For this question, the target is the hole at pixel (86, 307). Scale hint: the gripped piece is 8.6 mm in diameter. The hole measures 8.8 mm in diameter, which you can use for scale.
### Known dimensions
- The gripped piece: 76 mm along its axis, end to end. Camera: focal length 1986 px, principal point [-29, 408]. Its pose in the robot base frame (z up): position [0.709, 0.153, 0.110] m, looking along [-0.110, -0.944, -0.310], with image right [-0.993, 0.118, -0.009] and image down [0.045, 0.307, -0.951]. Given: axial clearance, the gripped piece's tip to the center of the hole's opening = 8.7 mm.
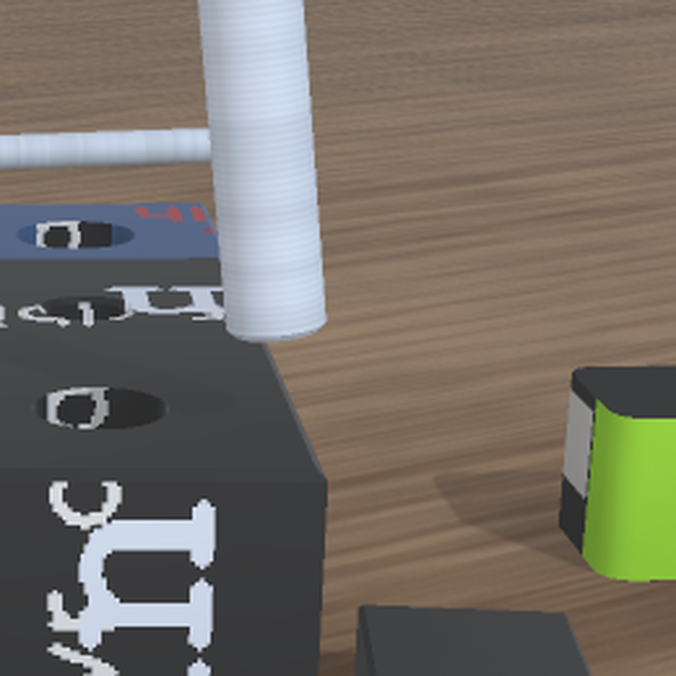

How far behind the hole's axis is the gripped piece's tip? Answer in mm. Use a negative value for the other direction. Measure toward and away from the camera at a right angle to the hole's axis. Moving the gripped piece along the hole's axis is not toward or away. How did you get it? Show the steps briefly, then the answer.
Tip at [276, 330], hole at [86, 307]
Gap along the axis ≈ 8.7 mm
Pushed straight in, it lands at [272, 426]
Its miss has a component of 113.6 px toward the viewer
Scale that way ≈ 2.95 px/mm
Offset = 113.6 / 2.95 = 38.5 mm
=> -38.5
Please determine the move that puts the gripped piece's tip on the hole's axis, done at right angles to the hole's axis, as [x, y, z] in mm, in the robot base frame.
[9.3, -41.5, 0.0]
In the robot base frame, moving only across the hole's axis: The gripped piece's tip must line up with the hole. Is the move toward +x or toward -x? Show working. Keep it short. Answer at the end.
Move to the right ≈ -18.1 mm, along [-0.98, 0.22, 0.00]
Move away from the viewer ≈ 38.5 mm, along [-0.22, -0.98, 0.00]
x: -18.1 × -0.98 + 38.5 × -0.22 = 9.3 mm
=> +x
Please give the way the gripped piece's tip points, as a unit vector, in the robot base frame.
[-0.10, 0.06, -0.99]
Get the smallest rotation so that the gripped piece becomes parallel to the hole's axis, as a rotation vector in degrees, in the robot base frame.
[-3, -6, 0]
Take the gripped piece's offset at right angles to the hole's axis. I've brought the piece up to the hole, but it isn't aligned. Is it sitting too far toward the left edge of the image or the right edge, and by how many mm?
The right edge, 18.1 mm
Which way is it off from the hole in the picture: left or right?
Right
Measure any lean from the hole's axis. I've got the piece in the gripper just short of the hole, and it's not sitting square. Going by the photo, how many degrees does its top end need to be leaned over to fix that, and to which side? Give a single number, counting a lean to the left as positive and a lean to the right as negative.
-6°
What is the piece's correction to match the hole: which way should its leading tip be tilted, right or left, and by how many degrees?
Left, 6 degrees
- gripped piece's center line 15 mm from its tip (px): [262, 158]
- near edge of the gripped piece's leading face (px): [278, 341]
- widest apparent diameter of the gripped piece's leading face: 86 px
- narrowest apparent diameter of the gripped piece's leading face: 21 px
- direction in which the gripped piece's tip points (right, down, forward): [0.12, 0.96, 0.27]
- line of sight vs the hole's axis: 75°
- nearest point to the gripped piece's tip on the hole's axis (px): [86, 228]
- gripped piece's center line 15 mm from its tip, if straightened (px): [283, 159]
